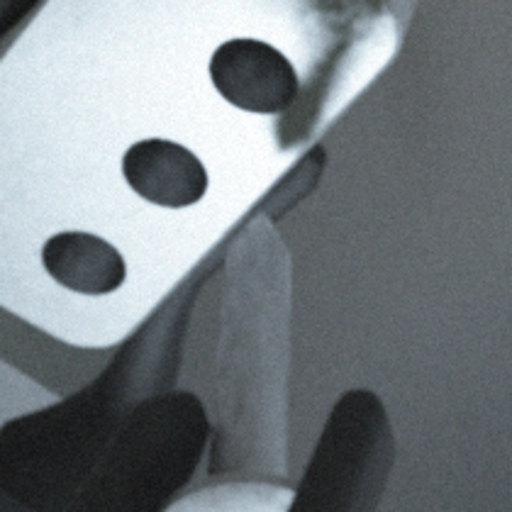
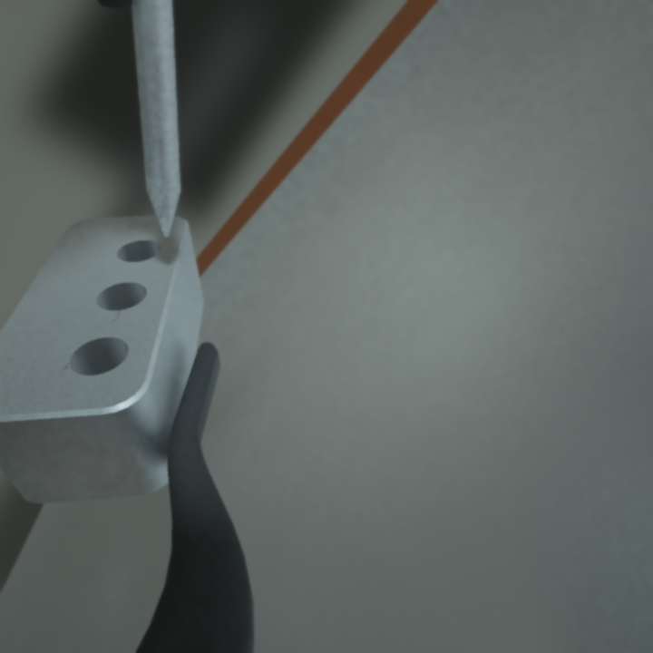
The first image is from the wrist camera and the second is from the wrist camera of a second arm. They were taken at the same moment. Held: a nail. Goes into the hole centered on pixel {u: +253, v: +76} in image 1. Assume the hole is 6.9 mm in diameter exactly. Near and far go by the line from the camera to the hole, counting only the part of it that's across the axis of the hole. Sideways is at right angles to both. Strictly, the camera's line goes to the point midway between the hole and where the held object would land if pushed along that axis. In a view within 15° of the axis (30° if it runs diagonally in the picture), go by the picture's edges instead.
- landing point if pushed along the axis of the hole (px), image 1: (278, 178)
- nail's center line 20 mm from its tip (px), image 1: (253, 358)

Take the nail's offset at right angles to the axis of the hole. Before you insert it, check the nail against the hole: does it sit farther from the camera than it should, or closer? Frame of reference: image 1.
Farther

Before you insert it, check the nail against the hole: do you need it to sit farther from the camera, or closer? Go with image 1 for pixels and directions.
Closer

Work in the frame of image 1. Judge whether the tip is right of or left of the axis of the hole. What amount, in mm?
5.0 mm right

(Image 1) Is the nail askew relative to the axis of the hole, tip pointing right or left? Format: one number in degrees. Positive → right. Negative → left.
-9.0
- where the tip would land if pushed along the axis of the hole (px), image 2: (175, 270)
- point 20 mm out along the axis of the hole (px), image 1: (184, 203)
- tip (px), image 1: (261, 215)
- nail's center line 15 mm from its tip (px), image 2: (159, 127)
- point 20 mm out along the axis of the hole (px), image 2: (102, 125)
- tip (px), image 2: (166, 235)
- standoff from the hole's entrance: 6.1 mm

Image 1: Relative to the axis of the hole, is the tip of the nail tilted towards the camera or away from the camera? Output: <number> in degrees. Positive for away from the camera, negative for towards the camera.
6.6
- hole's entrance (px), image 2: (139, 250)
